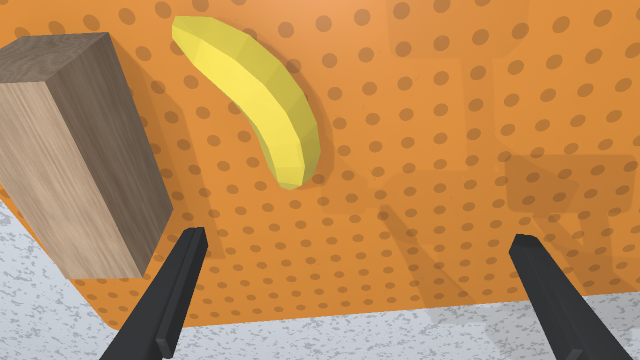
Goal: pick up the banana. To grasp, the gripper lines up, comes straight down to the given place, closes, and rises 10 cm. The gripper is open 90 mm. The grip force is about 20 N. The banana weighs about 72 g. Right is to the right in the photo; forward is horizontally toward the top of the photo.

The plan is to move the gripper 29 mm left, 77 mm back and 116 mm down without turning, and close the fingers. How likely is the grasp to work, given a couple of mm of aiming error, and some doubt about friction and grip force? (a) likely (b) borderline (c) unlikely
c
